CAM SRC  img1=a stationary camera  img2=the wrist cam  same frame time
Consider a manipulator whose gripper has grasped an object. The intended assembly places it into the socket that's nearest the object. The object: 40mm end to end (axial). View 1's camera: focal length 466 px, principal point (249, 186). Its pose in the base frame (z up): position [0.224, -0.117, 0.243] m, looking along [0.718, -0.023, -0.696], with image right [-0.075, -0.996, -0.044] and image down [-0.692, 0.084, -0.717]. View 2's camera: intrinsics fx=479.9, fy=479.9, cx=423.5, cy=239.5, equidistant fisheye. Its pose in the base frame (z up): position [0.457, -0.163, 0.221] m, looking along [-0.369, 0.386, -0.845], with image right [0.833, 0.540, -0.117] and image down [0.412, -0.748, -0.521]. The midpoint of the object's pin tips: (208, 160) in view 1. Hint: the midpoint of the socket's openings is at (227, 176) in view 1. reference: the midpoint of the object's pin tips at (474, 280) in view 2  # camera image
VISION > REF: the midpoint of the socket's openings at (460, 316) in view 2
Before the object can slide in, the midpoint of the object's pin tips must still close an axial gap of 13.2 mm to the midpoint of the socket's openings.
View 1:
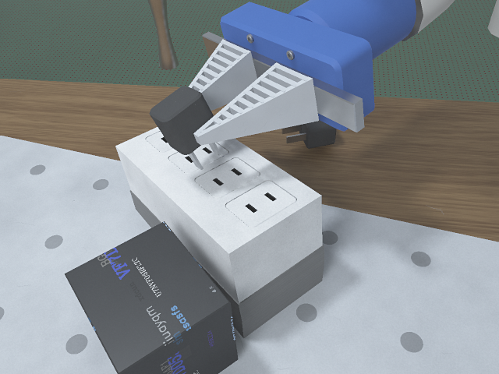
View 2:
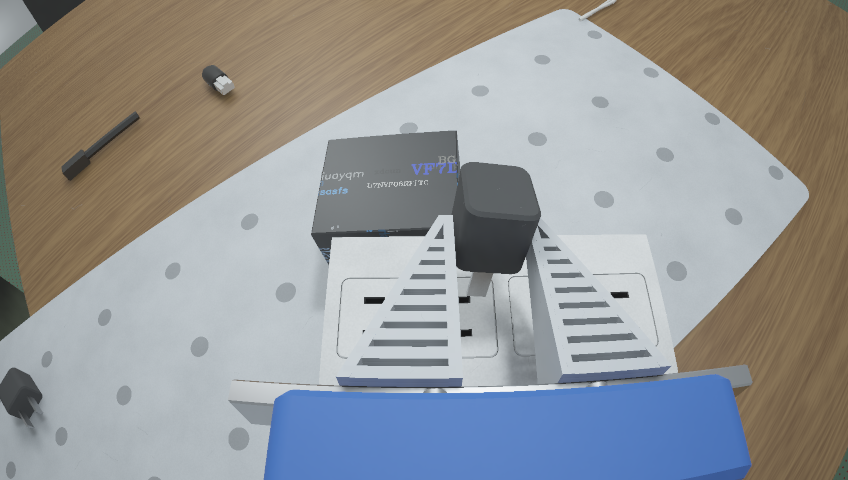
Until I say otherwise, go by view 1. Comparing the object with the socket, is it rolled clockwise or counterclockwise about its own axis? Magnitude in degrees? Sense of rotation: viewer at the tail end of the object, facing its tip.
0°
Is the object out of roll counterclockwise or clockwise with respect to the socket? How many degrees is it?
0°
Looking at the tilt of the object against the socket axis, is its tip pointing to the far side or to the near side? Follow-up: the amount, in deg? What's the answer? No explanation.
0°
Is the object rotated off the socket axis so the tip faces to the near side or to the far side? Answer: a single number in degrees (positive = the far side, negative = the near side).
0
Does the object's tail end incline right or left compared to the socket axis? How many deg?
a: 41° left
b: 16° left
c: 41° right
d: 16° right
b
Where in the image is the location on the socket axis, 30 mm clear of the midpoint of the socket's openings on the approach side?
(219, 131)
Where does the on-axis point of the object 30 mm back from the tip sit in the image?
(183, 117)
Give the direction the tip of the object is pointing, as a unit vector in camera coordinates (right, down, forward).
[0.37, 0.69, 0.62]
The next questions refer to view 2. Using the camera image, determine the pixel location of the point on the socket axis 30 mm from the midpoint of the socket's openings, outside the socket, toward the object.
(466, 277)
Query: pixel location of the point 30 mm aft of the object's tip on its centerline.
(493, 213)
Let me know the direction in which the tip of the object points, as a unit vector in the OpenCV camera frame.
[-0.12, 0.71, 0.69]
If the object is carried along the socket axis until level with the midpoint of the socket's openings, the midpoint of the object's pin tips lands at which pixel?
(471, 297)
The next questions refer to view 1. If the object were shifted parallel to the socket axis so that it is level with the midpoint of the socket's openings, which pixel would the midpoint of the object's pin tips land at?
(212, 179)
